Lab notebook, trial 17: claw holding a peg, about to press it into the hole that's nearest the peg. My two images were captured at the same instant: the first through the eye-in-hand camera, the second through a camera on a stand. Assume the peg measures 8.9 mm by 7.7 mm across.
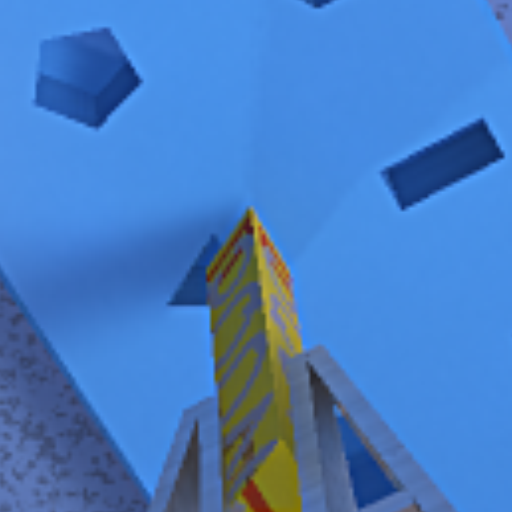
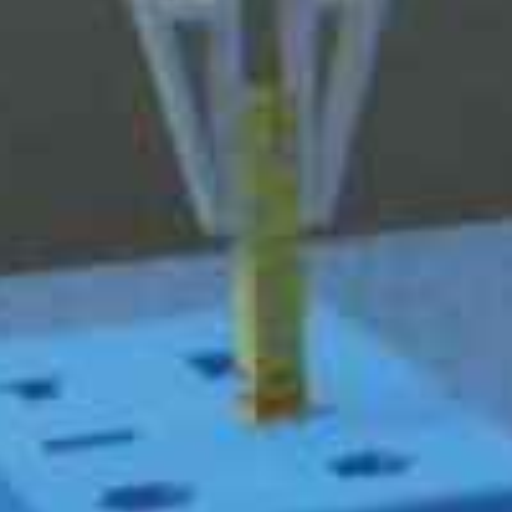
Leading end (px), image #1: [248, 248]
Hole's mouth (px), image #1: [213, 283]
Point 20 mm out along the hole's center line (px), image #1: [229, 389]
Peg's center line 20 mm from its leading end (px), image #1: [262, 355]
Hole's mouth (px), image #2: [304, 410]
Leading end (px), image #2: [267, 417]
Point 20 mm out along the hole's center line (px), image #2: [294, 252]
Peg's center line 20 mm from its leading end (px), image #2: [262, 257]
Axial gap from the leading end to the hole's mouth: 0 mm
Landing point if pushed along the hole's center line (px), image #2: [267, 419]
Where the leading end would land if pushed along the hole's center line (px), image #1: [248, 247]
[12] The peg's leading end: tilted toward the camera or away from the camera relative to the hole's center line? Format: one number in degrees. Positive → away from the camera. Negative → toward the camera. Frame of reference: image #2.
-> -1
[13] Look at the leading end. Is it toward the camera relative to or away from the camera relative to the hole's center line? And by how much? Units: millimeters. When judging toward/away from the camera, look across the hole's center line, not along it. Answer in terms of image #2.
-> 3 mm toward
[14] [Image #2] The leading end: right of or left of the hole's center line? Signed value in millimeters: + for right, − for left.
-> -5
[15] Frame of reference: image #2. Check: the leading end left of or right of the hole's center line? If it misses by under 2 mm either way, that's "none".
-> Left
